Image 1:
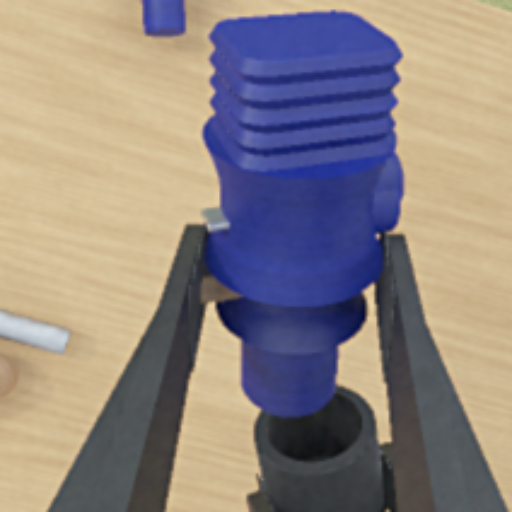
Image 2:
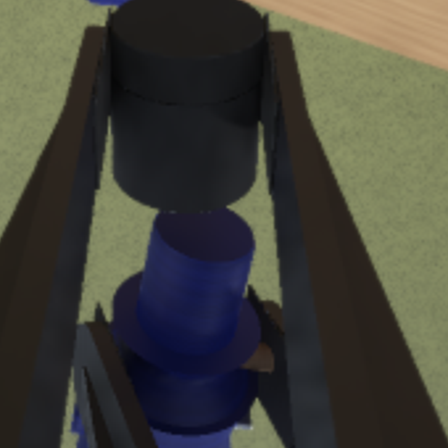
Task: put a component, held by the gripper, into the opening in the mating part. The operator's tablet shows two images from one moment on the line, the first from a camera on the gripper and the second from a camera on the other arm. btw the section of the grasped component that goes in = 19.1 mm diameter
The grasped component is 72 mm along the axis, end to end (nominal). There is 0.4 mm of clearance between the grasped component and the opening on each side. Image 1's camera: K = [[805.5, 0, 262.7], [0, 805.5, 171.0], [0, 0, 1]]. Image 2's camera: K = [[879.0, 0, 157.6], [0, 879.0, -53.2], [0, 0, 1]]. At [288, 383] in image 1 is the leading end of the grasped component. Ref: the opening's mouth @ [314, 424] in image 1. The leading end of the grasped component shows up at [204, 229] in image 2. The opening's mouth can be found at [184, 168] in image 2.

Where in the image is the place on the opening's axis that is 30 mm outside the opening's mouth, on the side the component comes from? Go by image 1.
[295, 306]
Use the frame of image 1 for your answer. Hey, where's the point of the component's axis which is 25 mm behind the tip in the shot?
[292, 278]
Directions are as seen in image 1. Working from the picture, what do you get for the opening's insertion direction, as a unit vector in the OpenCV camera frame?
[0.15, 0.88, 0.45]
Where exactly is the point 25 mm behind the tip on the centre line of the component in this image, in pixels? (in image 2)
[181, 339]
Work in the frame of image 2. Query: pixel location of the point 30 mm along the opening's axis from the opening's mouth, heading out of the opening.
[181, 301]
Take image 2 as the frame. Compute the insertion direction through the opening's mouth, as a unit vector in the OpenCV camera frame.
[0.01, -0.93, -0.37]
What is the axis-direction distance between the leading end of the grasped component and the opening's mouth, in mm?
13.0
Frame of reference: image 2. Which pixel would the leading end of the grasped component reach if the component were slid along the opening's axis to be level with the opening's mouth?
[206, 169]
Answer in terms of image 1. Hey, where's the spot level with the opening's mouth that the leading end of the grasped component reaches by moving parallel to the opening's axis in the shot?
[296, 431]
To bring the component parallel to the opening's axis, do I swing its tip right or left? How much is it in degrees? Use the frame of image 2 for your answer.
9° left
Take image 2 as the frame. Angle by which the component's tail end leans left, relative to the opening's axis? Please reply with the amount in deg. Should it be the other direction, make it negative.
9
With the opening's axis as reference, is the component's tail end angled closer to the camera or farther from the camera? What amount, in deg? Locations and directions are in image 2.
4° closer
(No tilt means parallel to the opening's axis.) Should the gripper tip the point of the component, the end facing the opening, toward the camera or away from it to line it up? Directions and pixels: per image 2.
Toward the camera
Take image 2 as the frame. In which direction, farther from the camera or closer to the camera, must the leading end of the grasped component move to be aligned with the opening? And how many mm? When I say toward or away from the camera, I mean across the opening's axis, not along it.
0.1 mm farther
